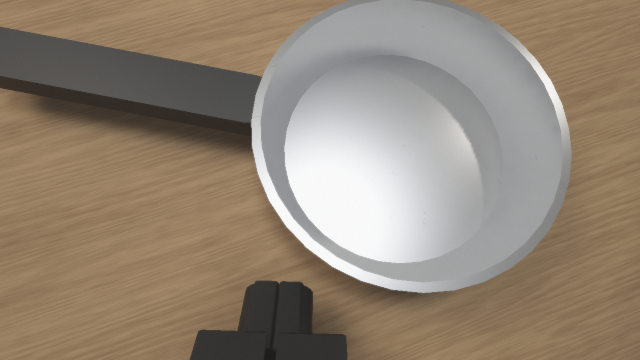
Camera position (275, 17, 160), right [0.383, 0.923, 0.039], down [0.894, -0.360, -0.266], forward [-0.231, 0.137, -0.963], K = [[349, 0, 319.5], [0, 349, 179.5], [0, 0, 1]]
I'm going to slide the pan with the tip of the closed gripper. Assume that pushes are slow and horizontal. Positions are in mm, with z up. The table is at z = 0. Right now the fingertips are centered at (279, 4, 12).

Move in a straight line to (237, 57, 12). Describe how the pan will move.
It slides along with almost no turn.
